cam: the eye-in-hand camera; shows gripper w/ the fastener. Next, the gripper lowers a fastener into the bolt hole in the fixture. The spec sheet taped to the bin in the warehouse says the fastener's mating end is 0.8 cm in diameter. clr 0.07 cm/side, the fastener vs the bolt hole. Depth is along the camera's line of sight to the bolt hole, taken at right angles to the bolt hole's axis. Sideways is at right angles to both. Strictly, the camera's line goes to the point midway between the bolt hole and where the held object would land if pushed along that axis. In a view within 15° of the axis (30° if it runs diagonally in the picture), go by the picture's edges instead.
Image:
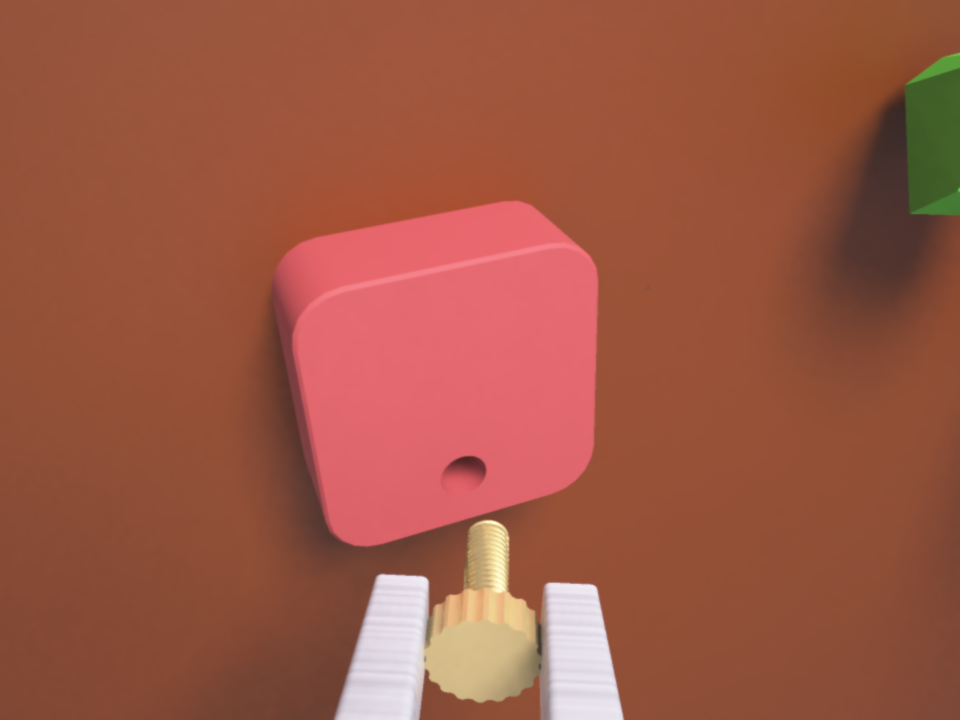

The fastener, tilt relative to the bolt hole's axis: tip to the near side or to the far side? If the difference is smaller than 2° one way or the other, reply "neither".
Far side

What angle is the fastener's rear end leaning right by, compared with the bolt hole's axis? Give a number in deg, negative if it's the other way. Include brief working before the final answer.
Tip at [488, 535]
30 mm back along its center line: [482, 662]
If it were straight, that would be at [554, 655]
The difference has a component of 65.7 px left
At about 6.26 px/mm, that's 65.7 / 6.26 = 10.5 mm
Its rear end leans asin(10.5 / 30) = 20° that way, so its tip points right
Answer: -20

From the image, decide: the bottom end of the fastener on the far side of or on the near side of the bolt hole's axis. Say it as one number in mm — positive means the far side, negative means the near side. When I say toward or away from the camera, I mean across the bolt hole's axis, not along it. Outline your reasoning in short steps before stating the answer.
Tip at [488, 535], bolt hole at [463, 475]
Gap along the axis ≈ 10.8 mm
Pushed straight in, it lands at [468, 500]
Its miss has a component of 23.7 px to the far side
Scale that way ≈ 3.7 px/mm
Offset = 23.7 / 3.7 = 6.4 mm
Answer: 6.4
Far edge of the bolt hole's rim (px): [472, 491]
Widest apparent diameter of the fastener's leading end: 40 px
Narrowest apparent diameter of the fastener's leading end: 31 px
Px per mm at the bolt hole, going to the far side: 3.8
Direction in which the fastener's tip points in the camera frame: [0.04, -0.50, 0.86]
